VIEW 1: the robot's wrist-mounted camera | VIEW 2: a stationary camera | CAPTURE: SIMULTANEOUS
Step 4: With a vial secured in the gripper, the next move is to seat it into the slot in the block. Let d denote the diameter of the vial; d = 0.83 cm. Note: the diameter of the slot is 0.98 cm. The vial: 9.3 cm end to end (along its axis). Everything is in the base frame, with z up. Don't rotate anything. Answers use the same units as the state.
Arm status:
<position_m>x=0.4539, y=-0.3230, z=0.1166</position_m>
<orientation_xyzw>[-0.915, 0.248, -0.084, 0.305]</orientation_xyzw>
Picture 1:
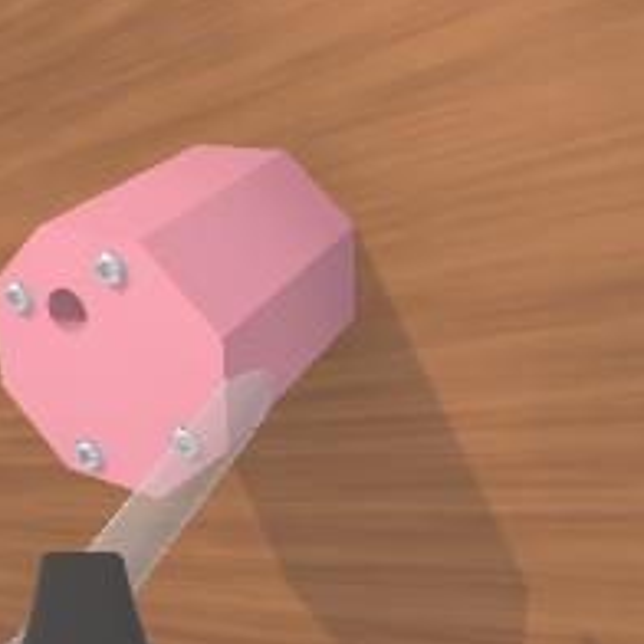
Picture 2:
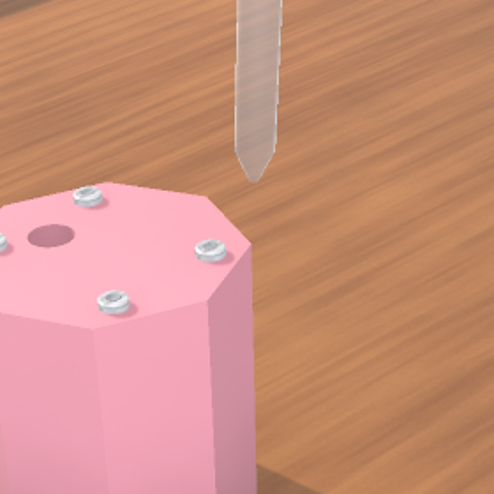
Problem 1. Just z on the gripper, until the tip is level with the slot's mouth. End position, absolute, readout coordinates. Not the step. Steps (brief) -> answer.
Now at x=0.4539, y=-0.3230, z=0.1166
Move by x=0.0000, y=0.0000, z=-0.0030
x: 0.4539 + 0.0000 = 0.4539
y: -0.3230 + 0.0000 = -0.3230
z: 0.1166 - 0.0030 = 0.1136
So: x=0.4539, y=-0.3230, z=0.1136
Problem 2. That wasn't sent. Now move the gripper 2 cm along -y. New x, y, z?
x=0.4539, y=-0.3430, z=0.1166
